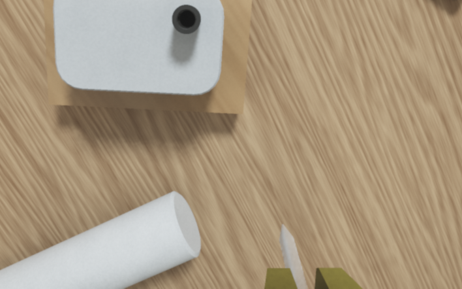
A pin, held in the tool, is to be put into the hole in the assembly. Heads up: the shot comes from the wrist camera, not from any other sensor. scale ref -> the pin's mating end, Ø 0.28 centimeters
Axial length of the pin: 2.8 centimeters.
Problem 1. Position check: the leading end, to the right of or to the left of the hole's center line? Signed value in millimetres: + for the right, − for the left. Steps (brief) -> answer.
Leading end at [282, 224], hole at [186, 19]
Gap along the axis ≈ 39.7 mm
Pushed straight in, it lands at [255, 148]
Its miss has a component of 69.9 px to the right
Scale that way ≈ 3.34 px/mm
Offset = 69.9 / 3.34 = 20.9 mm
Answer: 20.9
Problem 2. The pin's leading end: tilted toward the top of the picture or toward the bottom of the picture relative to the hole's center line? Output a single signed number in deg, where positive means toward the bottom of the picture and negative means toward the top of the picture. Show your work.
Leading end at [282, 224]
10 mm back along its center line: [292, 264]
If it were straight, that would be at [295, 259]
The difference has a component of 4.9 px toward the bottom of the picture
At about 5.02 px/mm, that's 4.9 / 5.02 = 1.0 mm
Its rear end leans asin(1.0 / 10) = 6° that way, so its leading end points toward the top of the picture
Answer: -6
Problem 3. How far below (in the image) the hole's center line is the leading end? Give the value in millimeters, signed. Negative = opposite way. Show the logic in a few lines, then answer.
Leading end at [282, 224], hole at [186, 19]
Gap along the axis ≈ 39.7 mm
Pushed straight in, it lands at [255, 148]
Its miss has a component of 129.4 px toward the bottom of the picture
Scale that way ≈ 3.27 px/mm
Offset = 129.4 / 3.27 = 39.6 mm
Answer: 39.6
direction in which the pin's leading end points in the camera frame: [0.03, -0.32, 0.95]
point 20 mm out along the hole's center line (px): [181, 21]
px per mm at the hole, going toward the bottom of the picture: 3.6
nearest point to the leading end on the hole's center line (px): [174, 24]
